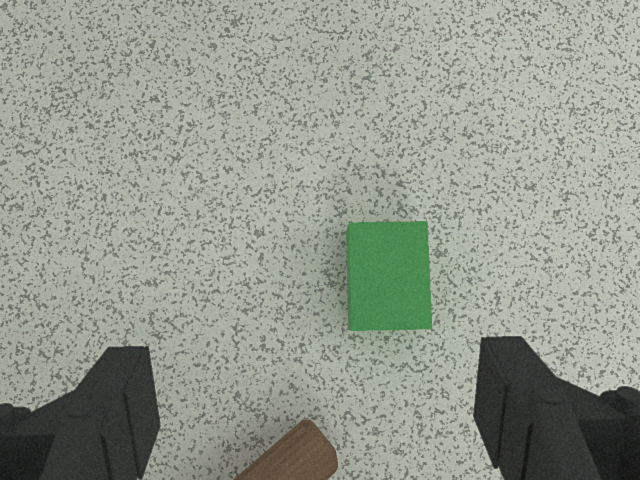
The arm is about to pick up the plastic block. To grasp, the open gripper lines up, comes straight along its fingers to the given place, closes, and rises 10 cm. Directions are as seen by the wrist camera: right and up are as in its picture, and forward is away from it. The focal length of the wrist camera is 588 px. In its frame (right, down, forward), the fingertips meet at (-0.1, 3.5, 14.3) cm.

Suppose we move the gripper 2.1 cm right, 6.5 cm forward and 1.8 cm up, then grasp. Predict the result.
It's held firmly, and lifts cleanly.
